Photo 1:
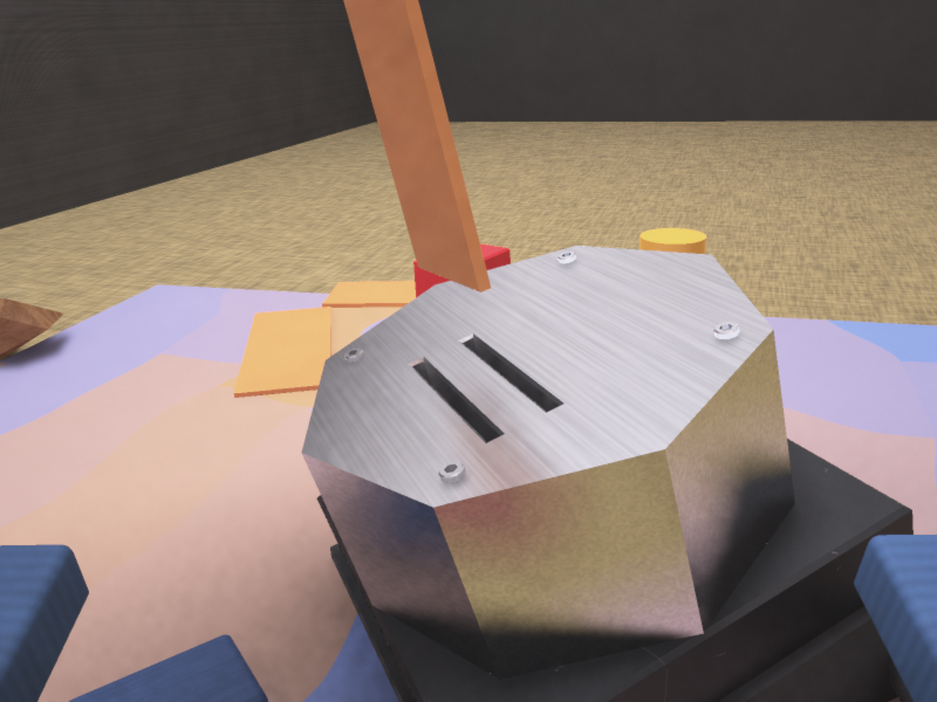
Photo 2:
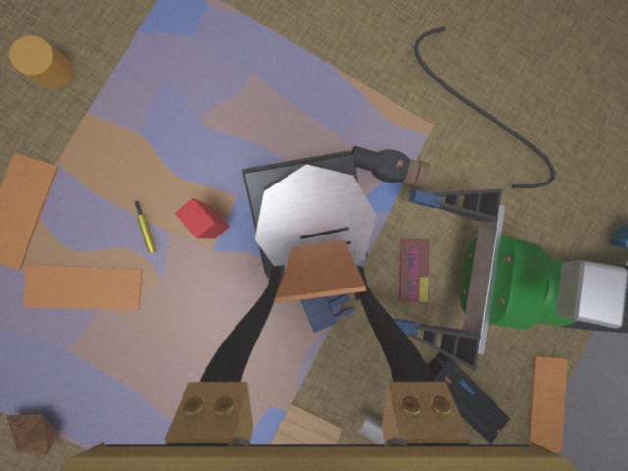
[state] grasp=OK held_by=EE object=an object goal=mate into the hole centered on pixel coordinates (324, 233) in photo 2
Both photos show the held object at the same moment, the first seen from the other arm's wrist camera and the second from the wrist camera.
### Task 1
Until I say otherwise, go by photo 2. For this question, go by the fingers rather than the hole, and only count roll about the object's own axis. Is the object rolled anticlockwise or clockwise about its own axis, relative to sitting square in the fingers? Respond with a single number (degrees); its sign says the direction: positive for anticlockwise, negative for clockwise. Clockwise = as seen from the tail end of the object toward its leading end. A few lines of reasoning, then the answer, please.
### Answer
Across its leading end, its midline runs from (293, 248) to (345, 241)
Square in the fingers, that would run from (292, 245) to (345, 245)
So it's rolled about 8° anticlockwise
Final answer: 8
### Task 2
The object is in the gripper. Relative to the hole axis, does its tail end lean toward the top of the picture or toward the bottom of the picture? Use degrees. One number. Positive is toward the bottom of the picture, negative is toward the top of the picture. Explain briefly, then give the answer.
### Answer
Leading end at (319, 245)
50 mm back along its center line: (319, 263)
If it were straight, that would be at (334, 269)
The difference has a component of 5.8 px toward the top of the picture
At about 1.71 px/mm, that's 5.8 / 1.71 = 3.4 mm
Its tail end leans asin(3.4 / 50) = 4° that way, so its leading end points toward the bottom of the picture
Final answer: -4
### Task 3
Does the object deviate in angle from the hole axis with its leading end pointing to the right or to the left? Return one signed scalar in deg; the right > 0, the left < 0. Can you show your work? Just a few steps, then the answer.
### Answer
Leading end at (319, 245)
50 mm back along its center line: (319, 263)
If it were straight, that would be at (334, 269)
The difference has a component of 14.4 px to the left
At about 1.77 px/mm, that's 14.4 / 1.77 = 8.1 mm
Its tail end leans asin(8.1 / 50) = 9° that way, so its leading end points to the right
Final answer: 9
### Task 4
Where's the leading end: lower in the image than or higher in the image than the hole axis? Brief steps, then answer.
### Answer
Leading end at (319, 245), hole at (324, 233)
Gap along the axis ≈ 18.5 mm
Pushed straight in, it lands at (315, 238)
Its miss has a component of 4.7 px toward the bottom of the picture
Scale that way ≈ 1.27 px/mm
Offset = 4.7 / 1.27 = 3.7 mm
Final answer: lower
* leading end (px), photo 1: (450, 277)
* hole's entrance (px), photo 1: (505, 368)
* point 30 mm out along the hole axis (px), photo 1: (462, 225)
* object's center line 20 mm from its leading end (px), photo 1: (423, 173)
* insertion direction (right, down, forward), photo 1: [0.28, 0.85, 0.45]
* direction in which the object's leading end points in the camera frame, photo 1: [0.25, 0.92, 0.30]
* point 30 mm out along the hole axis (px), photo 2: (333, 243)
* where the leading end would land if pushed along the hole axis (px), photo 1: (477, 359)
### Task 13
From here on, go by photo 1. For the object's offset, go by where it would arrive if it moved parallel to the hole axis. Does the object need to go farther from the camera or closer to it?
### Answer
Closer to the camera, by 7.1 mm.
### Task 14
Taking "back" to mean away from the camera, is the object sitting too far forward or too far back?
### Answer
too far back
